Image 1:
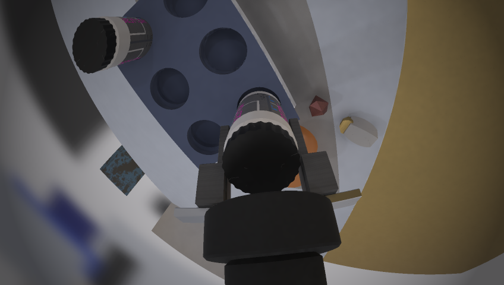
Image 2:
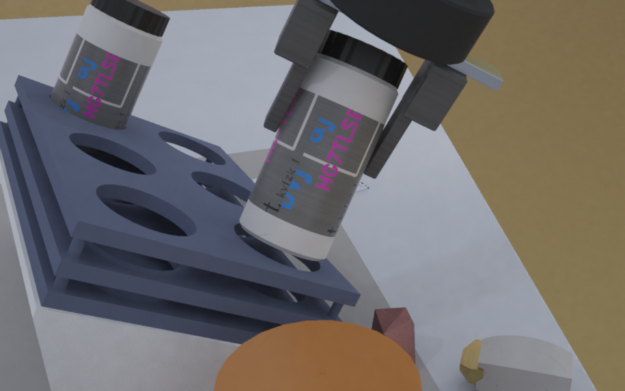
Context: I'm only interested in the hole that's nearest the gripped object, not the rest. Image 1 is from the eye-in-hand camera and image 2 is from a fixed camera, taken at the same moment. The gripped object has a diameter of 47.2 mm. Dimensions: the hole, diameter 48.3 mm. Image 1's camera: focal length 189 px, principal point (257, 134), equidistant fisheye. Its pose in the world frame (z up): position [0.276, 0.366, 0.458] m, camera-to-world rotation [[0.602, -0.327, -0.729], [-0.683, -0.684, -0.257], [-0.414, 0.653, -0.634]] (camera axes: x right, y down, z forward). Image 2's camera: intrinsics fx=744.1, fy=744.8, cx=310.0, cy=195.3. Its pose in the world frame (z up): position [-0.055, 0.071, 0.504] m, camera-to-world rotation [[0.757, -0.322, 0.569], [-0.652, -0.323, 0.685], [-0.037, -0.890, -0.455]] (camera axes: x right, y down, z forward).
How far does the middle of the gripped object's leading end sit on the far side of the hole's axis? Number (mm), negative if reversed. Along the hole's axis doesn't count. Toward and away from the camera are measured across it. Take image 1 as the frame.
2.9

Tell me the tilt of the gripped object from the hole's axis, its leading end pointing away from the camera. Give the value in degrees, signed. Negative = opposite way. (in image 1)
6

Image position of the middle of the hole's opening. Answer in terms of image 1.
(259, 108)

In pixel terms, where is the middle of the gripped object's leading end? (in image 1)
(259, 112)

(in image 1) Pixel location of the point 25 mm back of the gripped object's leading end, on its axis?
(260, 120)

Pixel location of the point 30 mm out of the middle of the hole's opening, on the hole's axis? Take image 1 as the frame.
(260, 120)

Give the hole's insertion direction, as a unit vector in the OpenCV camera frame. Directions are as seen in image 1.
[-0.04, -0.49, 0.87]

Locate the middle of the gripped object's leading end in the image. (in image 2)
(281, 242)

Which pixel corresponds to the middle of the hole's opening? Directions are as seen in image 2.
(277, 246)

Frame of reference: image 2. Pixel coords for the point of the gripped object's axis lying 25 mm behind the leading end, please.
(301, 196)

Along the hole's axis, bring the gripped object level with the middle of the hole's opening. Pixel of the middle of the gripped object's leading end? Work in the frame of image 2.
(278, 248)

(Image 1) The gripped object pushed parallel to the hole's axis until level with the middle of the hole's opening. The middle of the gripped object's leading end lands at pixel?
(259, 111)
